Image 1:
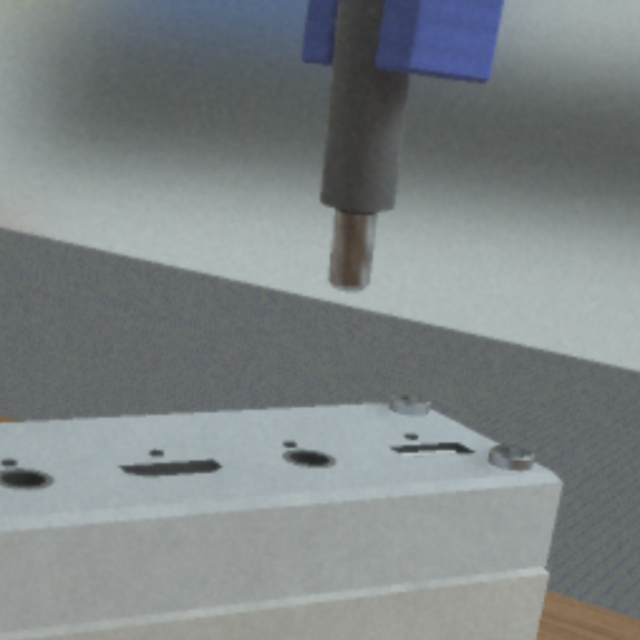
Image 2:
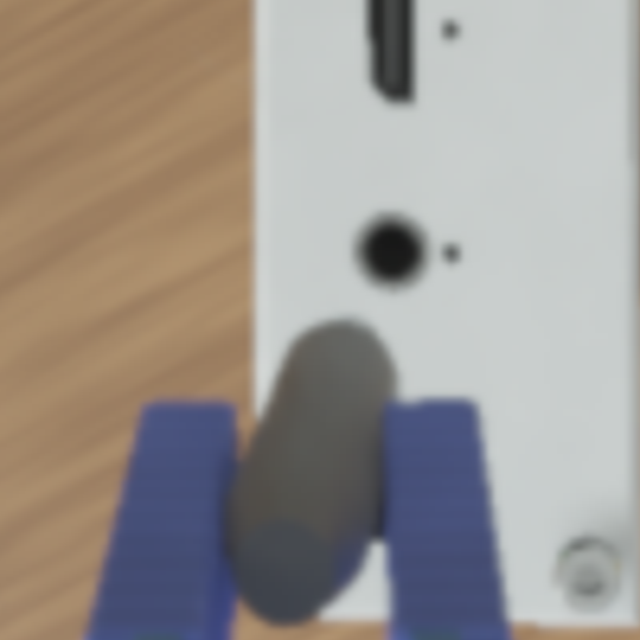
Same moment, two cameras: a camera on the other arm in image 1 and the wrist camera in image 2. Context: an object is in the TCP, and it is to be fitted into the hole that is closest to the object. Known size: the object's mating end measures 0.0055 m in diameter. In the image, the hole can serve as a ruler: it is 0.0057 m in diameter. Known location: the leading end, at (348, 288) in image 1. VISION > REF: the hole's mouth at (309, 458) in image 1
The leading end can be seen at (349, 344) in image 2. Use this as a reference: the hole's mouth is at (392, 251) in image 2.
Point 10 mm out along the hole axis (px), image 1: (318, 390)
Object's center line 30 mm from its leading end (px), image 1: (373, 47)
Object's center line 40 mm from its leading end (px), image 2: (300, 516)
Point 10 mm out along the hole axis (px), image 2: (390, 283)
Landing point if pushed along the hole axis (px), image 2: (359, 256)
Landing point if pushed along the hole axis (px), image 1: (324, 466)

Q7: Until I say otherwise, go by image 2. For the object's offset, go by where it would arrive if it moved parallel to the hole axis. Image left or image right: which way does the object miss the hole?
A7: Image left

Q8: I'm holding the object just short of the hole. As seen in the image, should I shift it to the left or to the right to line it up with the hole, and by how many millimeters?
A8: To the right, 3 mm

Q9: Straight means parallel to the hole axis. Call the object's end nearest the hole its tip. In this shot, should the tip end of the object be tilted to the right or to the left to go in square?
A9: It should be tilted to the left.

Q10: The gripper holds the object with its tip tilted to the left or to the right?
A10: The tip is tilted to the right.

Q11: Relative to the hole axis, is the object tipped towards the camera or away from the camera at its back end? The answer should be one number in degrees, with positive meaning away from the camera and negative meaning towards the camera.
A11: -3

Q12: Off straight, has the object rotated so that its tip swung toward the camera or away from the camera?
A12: Away from the camera

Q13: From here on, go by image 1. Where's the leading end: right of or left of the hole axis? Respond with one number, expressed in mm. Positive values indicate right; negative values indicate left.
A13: 2
